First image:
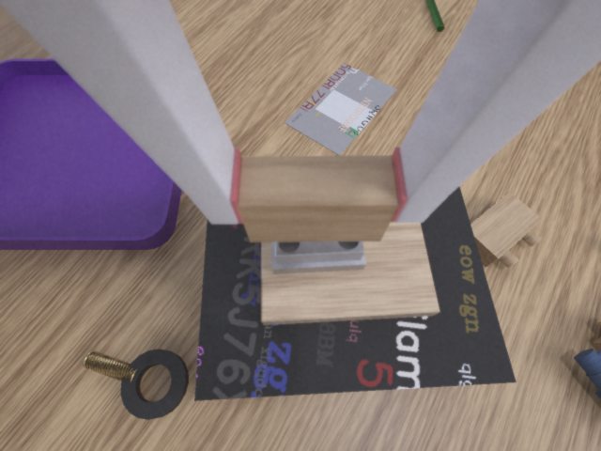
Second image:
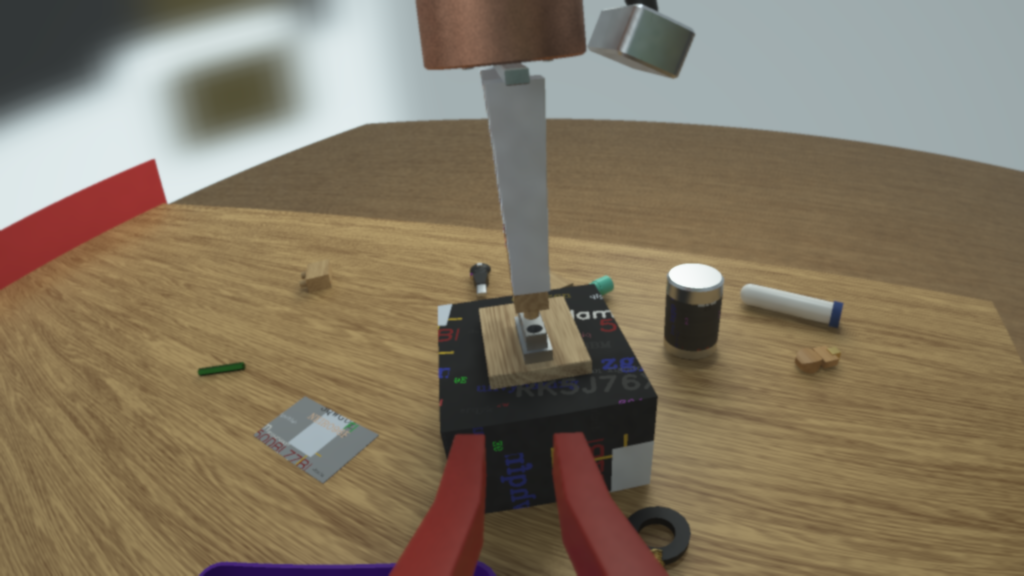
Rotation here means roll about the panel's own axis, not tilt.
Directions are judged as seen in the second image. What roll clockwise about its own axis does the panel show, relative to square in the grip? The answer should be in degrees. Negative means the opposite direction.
0
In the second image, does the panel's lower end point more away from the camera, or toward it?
Away
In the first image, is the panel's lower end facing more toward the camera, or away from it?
Away
